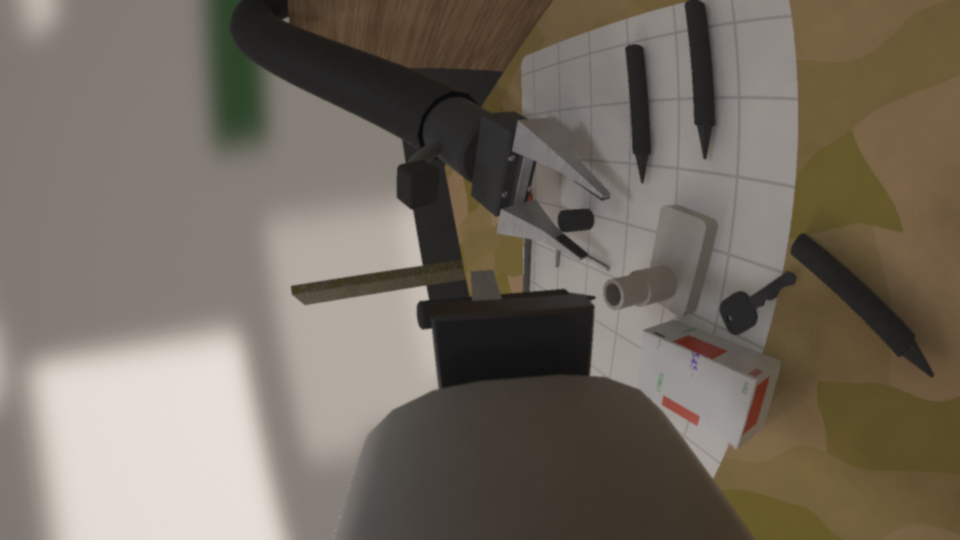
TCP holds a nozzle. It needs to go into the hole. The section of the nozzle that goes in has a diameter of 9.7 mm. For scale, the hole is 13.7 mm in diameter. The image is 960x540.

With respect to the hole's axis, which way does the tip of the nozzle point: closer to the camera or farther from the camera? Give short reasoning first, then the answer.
Tip at (594, 297)
50 mm back along its center line: (514, 306)
If it were straight, that would be at (514, 315)
The difference has a component of 1.2 px closer to the camera
At about 0.87 px/mm, that's 1.2 / 0.87 = 1.4 mm
Its tail end leans asin(1.4 / 50) = 2° that way, so its tip points farther from the camera
Answer: Farther

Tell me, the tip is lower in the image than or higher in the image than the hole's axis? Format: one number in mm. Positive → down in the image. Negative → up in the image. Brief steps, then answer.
Tip at (594, 297), hole at (612, 294)
Gap along the axis ≈ 13.9 mm
Pushed straight in, it lands at (613, 293)
Its miss has a component of 1.2 px up in the image
Scale that way ≈ 1.74 px/mm
Offset = 1.2 / 1.74 = 0.7 mm
Answer: -0.7

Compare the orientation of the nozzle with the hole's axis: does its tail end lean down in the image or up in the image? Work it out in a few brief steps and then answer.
Tip at (594, 297)
50 mm back along its center line: (514, 306)
If it were straight, that would be at (514, 315)
The difference has a component of 8.7 px up in the image
At about 2.04 px/mm, that's 8.7 / 2.04 = 4.3 mm
Its tail end leans asin(4.3 / 50) = 5° that way, so its tip points down in the image
Answer: Up
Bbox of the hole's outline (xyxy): [605, 282, 620, 306]
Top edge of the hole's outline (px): (610, 283)
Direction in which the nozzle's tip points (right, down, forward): [0.92, -0.06, 0.38]
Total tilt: 5°
